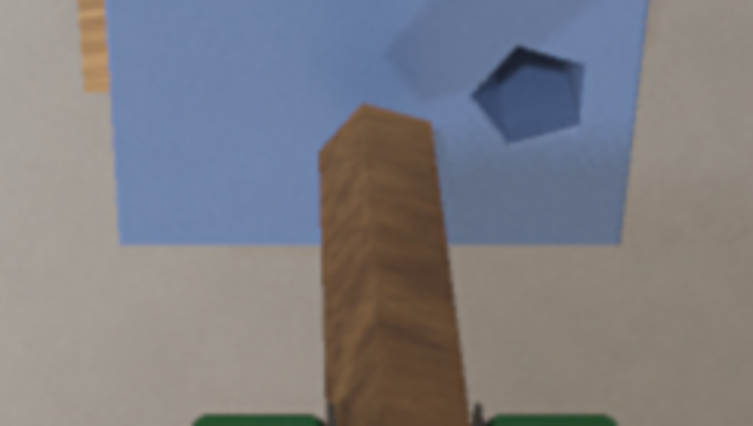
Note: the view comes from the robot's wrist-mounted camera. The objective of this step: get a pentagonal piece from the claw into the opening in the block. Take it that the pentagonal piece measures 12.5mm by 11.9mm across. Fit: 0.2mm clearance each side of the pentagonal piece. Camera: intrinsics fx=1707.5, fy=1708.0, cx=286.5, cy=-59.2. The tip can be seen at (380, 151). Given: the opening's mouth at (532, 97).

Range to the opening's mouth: 19.1 cm
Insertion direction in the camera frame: [0.00, -0.47, 0.88]
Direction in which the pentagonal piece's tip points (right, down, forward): [0.00, -0.47, 0.88]
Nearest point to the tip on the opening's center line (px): (542, 139)
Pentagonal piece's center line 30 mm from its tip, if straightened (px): (395, 344)
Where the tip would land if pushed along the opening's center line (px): (376, 108)
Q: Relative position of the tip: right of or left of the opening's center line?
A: Left
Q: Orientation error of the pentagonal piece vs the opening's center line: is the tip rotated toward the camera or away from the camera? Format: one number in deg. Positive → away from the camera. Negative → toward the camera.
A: 0
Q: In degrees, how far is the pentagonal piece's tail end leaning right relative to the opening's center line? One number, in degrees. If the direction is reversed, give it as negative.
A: 0
